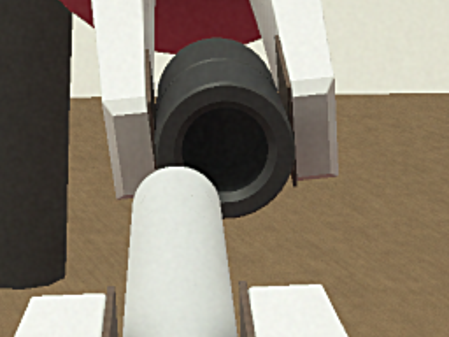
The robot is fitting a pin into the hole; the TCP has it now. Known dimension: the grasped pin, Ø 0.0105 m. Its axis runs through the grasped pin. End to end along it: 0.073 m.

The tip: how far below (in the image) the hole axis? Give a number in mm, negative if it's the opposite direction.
-0.2

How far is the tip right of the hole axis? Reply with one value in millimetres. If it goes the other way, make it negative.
-6.9

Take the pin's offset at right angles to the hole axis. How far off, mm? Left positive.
6.9 mm

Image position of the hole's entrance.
(225,152)

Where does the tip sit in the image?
(176,209)

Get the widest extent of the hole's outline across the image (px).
87 px

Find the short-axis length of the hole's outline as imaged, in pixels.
85 px

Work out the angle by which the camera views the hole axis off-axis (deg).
15°

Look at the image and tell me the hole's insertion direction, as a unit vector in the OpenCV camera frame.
[-0.04, -0.39, 0.92]

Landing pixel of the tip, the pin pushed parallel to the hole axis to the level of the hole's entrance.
(174,151)
